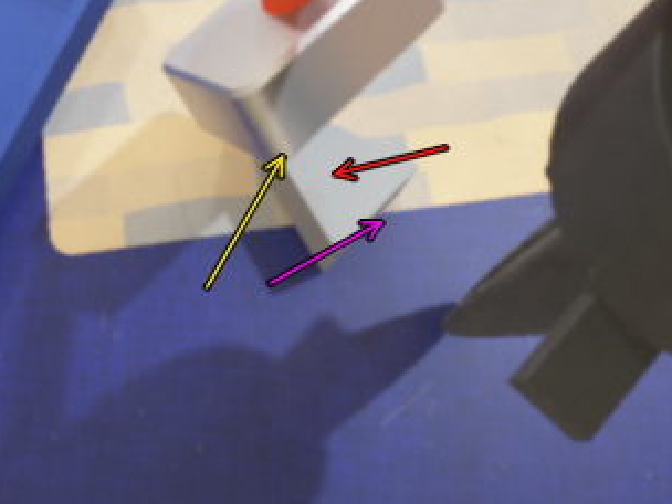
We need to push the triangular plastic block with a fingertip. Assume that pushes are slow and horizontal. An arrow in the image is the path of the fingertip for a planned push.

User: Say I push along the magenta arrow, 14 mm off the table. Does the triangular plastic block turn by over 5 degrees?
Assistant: Yes
